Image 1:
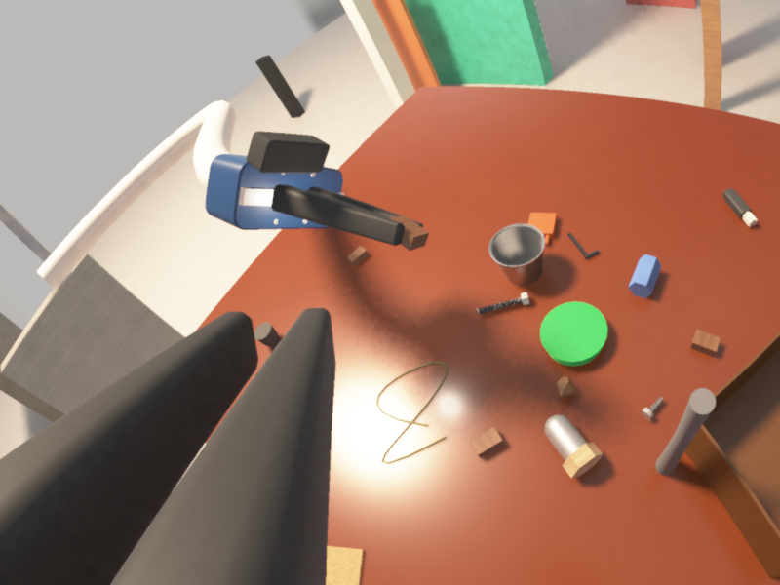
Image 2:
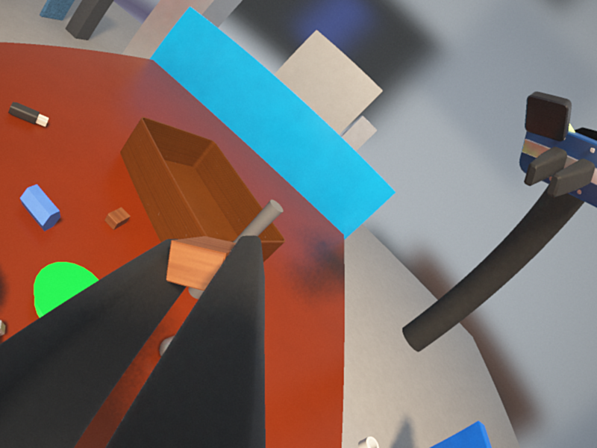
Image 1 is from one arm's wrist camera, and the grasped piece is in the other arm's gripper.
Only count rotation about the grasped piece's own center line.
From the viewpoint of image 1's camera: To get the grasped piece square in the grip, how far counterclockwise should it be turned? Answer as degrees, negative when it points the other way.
-14

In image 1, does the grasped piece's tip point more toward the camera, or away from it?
toward

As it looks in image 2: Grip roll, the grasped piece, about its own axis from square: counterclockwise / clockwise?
clockwise

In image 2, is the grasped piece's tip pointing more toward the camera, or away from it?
away

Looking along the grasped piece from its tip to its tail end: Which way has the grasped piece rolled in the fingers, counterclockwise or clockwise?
counterclockwise
